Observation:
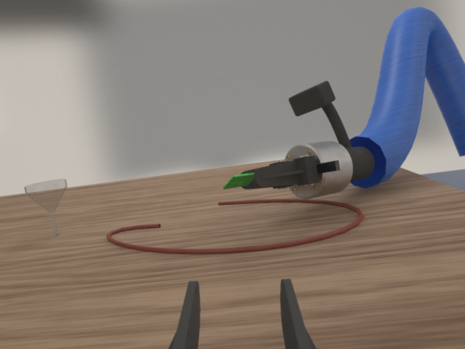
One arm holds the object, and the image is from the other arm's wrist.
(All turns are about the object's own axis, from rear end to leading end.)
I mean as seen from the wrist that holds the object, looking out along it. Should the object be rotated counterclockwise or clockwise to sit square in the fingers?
counterclockwise

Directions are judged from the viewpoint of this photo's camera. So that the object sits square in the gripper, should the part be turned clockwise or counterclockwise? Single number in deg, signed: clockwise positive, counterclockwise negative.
+25

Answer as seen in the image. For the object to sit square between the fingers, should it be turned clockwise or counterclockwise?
clockwise
